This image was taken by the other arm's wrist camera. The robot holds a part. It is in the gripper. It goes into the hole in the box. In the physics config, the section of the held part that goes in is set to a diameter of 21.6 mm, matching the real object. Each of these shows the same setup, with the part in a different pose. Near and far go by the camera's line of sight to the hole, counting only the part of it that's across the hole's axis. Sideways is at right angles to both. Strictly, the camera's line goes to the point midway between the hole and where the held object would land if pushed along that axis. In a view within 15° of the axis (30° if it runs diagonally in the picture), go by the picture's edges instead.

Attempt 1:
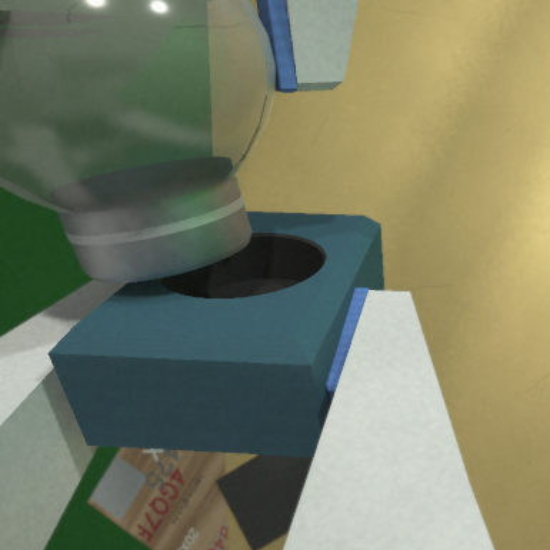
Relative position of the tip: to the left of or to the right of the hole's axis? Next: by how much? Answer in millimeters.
Left, 8.7 mm

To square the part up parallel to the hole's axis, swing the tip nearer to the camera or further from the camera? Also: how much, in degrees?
Further, 7.2 degrees
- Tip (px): (173, 254)
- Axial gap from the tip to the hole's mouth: 1.7 mm

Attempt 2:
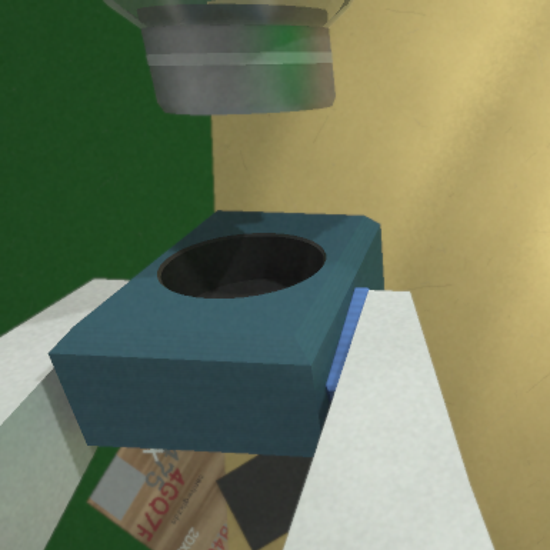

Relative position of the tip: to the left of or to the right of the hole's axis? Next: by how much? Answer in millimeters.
Right, 4.4 mm

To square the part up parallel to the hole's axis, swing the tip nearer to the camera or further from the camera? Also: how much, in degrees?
Further, 5.9 degrees
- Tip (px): (251, 107)
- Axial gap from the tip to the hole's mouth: 19.8 mm

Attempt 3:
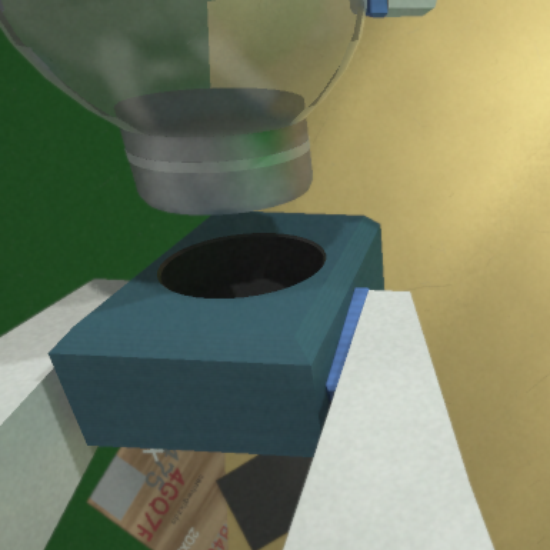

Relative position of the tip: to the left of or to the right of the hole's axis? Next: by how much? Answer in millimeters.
0.0 mm

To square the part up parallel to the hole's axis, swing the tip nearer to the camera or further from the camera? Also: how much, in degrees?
0.0 degrees
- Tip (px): (230, 188)
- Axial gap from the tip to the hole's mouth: 10.4 mm

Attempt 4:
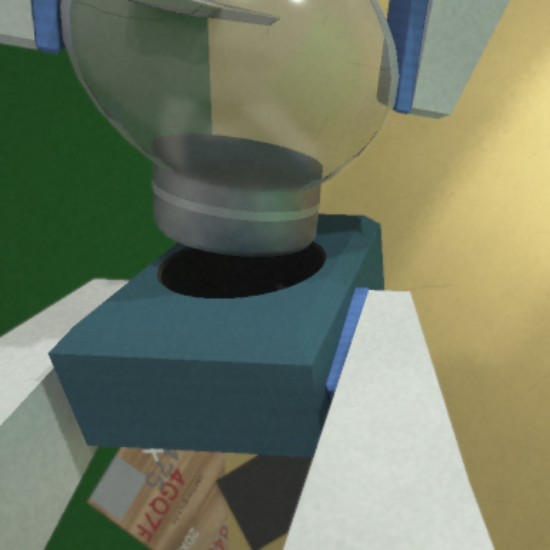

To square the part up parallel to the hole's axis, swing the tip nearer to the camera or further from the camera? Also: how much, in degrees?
Further, 0.5 degrees
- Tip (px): (238, 230)
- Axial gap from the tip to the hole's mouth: 3.3 mm
